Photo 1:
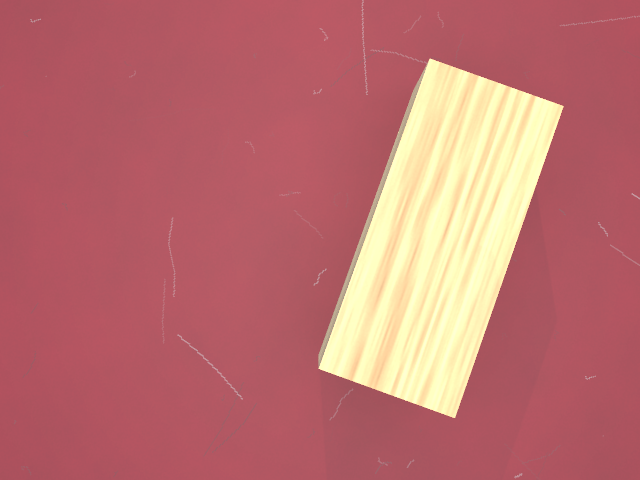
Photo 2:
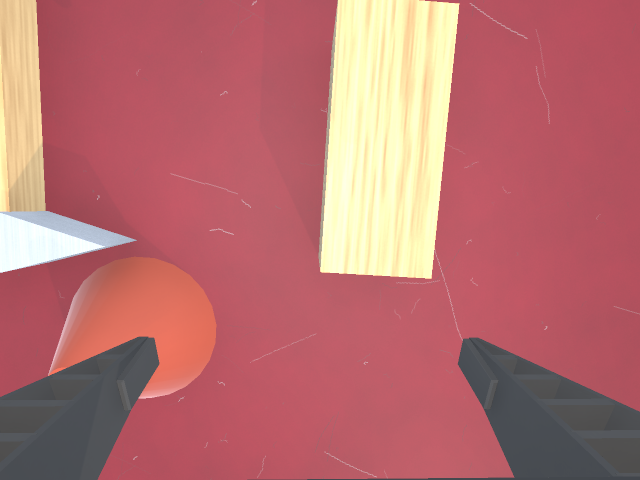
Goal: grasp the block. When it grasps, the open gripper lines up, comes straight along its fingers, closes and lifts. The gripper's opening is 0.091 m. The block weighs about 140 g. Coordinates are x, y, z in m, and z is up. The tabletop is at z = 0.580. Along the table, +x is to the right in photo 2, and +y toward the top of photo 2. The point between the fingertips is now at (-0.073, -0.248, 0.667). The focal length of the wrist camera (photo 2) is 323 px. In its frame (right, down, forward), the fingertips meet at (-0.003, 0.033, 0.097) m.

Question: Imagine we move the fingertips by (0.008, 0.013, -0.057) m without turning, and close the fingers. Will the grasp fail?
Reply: Yes.

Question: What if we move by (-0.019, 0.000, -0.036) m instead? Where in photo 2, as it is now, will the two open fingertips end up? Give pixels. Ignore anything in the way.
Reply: (151, 311) and (374, 312)

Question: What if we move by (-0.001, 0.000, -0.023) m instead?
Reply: (184, 322) and (427, 323)
